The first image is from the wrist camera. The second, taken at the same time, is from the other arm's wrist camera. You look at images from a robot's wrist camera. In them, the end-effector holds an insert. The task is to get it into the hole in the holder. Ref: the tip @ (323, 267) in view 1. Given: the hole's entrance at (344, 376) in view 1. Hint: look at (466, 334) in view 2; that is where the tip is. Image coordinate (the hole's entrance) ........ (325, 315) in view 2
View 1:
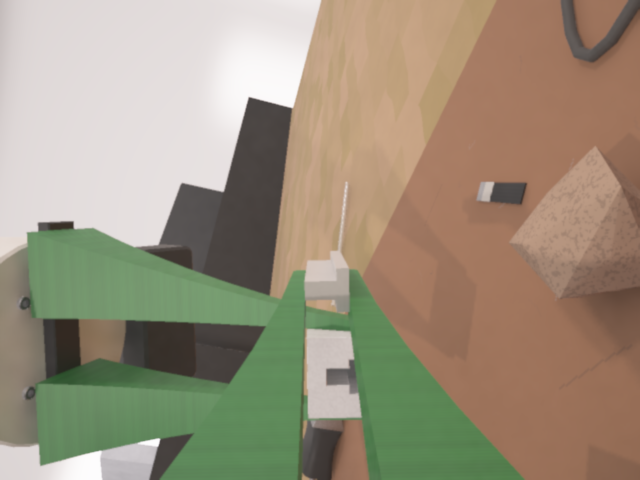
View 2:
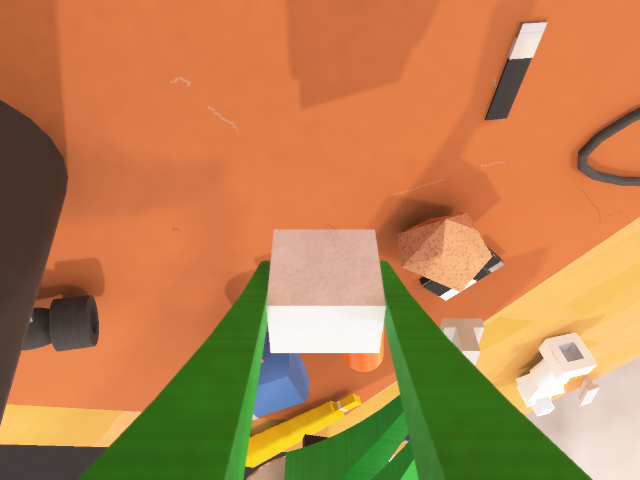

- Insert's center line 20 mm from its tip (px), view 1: (325, 277)
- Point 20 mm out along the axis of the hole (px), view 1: (348, 404)
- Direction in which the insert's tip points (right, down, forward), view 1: [0.00, -0.06, 1.00]
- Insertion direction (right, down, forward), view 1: [0.00, -0.06, 1.00]
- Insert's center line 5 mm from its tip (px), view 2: (462, 347)
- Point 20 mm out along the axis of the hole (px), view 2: (324, 364)
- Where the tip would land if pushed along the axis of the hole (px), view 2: (466, 333)
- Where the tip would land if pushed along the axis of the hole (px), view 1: (323, 267)

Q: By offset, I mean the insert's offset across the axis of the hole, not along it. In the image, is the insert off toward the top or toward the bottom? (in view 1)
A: Top

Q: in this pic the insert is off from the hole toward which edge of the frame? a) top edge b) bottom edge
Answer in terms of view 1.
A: a

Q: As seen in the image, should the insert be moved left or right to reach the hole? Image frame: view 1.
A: Right

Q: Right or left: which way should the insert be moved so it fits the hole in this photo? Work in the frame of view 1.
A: right

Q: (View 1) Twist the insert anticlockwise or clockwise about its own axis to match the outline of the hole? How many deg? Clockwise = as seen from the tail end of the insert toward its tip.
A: 0°

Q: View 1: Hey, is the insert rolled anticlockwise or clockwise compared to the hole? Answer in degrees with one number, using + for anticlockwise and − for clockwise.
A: 0
